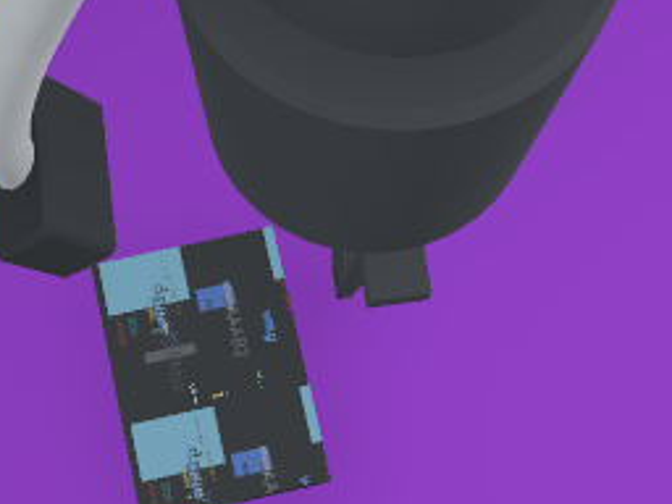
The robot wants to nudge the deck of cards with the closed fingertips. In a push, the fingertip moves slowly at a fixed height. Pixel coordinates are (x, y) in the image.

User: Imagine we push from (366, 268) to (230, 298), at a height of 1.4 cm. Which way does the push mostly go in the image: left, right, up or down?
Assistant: left

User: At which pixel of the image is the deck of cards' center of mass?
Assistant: (212, 375)

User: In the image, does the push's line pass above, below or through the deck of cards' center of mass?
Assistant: Above it

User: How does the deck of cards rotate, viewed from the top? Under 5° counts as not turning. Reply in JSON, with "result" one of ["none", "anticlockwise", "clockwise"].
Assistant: {"result": "anticlockwise"}
